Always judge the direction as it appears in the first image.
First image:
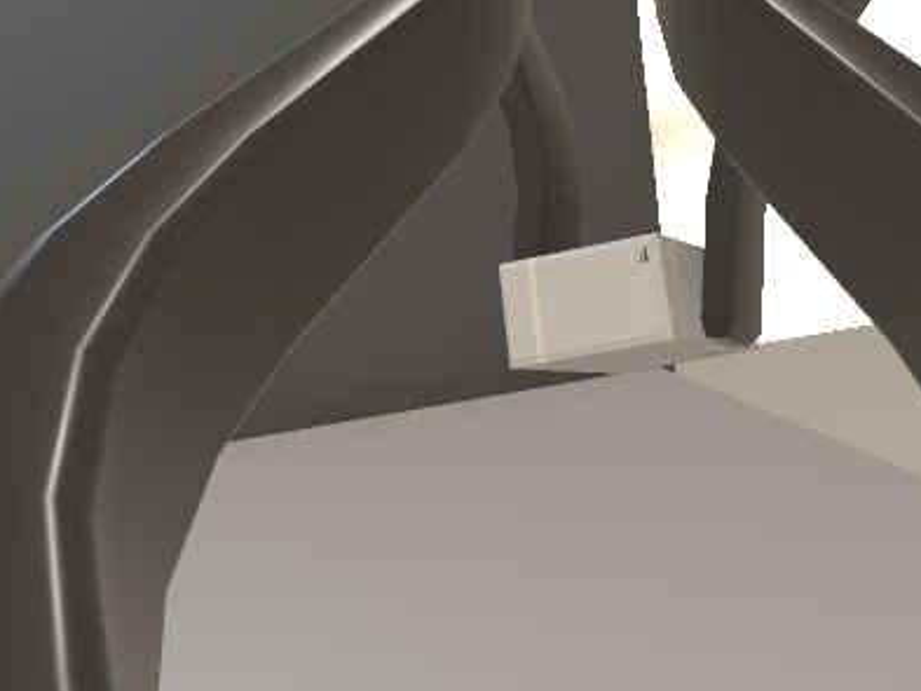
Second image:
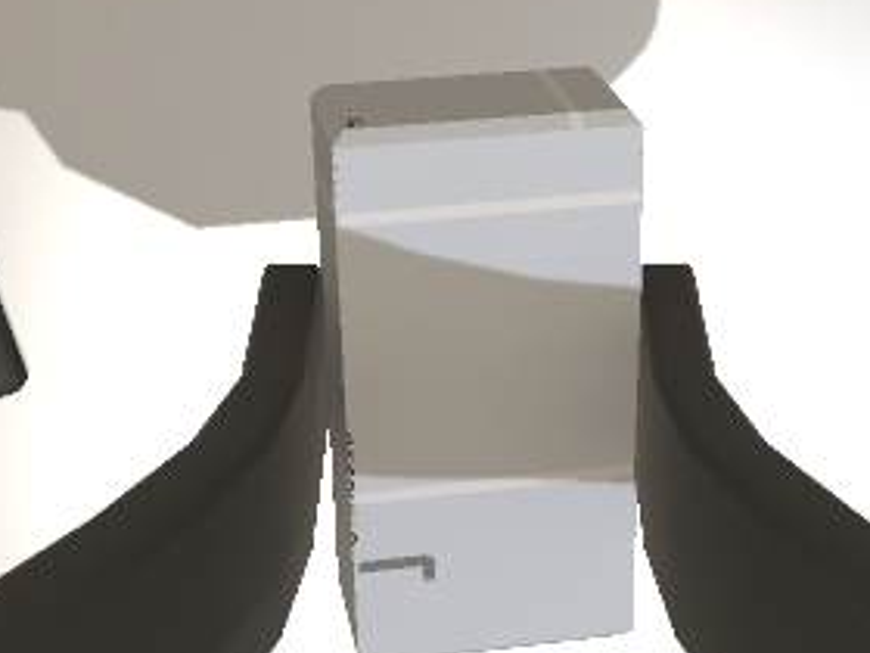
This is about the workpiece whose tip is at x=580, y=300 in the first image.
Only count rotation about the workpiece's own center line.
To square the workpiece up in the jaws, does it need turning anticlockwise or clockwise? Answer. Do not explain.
clockwise
